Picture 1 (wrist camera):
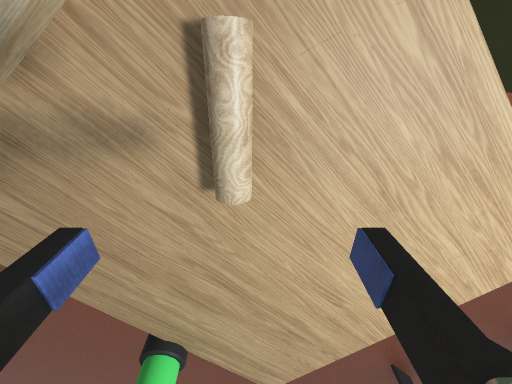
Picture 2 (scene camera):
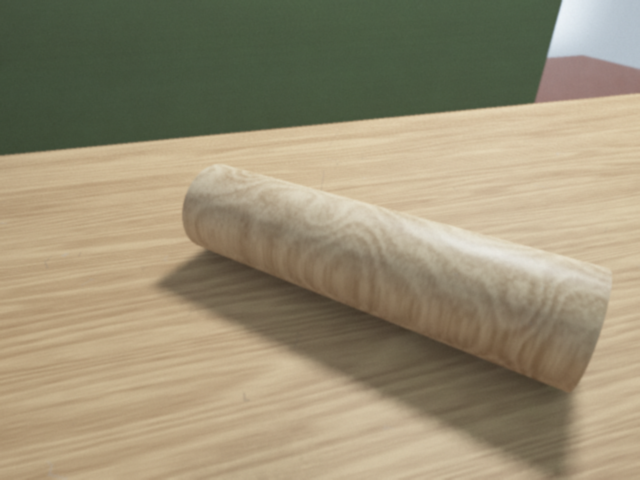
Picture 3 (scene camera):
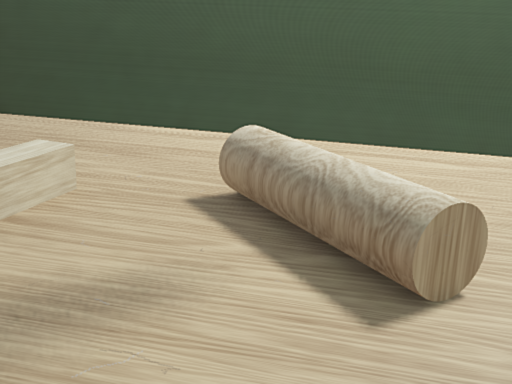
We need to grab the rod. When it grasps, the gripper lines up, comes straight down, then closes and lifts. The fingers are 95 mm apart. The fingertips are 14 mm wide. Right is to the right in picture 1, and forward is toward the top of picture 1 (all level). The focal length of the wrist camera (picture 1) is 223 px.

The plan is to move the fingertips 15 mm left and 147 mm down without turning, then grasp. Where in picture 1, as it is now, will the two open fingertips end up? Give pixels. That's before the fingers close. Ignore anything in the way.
(176, 137) and (276, 138)

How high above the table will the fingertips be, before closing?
35 mm

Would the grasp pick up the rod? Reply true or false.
false
